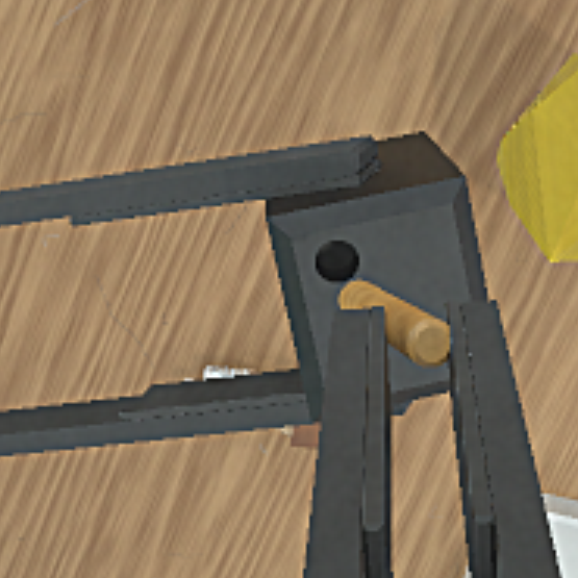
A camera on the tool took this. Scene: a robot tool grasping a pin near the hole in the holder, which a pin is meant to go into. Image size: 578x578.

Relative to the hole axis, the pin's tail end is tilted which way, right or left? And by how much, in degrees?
Right, 7°

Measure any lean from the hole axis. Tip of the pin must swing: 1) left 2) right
2

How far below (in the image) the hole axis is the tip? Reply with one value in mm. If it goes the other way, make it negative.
0.6

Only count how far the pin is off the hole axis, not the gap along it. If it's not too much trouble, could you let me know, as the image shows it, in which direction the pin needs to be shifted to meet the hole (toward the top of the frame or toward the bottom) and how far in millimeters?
Toward the top of the frame, 0.6 mm

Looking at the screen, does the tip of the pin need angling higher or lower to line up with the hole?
Higher

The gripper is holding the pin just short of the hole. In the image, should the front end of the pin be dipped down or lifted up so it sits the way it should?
up

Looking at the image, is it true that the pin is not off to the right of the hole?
No

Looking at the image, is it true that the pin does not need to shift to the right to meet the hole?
Yes

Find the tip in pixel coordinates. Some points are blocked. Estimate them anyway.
(357, 299)

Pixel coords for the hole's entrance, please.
(337, 261)

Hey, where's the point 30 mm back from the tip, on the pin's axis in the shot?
(425, 340)

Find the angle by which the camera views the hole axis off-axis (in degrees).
13°

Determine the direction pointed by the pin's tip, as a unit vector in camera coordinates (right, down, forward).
[-0.29, -0.09, 0.95]

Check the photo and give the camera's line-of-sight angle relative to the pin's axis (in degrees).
13°

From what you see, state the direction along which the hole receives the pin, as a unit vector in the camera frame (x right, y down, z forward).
[-0.16, -0.21, 0.96]

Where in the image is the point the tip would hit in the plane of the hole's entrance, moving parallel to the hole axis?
(348, 266)

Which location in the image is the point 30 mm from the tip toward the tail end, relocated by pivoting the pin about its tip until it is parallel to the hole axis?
(381, 385)

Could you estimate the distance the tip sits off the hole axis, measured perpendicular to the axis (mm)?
1.5 mm
